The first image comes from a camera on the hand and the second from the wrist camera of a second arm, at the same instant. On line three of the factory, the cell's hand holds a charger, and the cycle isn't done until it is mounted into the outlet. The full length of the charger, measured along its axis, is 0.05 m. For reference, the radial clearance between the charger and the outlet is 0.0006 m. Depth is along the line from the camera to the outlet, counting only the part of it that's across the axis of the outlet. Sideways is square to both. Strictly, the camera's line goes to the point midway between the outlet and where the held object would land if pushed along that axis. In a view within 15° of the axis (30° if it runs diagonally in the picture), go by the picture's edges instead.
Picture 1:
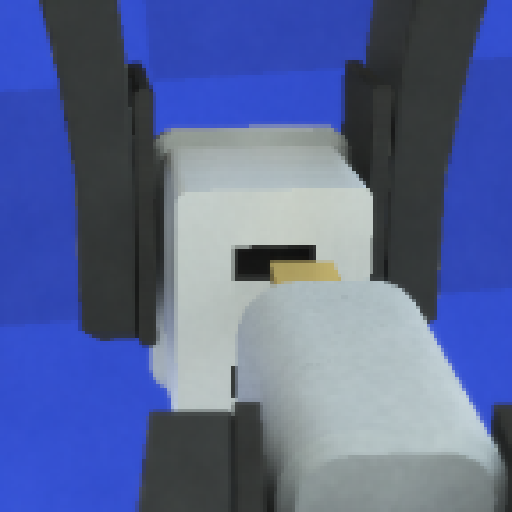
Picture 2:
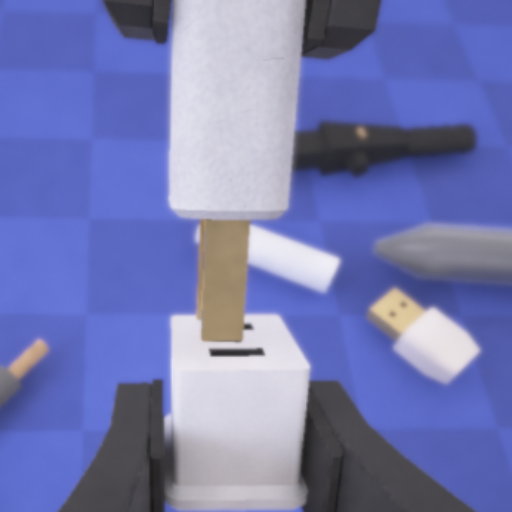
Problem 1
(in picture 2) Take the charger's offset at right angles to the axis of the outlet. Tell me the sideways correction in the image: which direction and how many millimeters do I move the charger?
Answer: Right, 2.4 mm
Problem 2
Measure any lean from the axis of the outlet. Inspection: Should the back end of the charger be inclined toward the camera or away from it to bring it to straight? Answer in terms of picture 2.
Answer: The back end should be inclined 3° toward the camera.
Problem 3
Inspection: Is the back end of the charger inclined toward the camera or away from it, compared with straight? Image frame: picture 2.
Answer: The back end is inclined 3° away from the camera.
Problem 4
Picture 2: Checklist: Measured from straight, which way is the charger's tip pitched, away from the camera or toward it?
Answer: The tip is pitched 3° toward the camera.
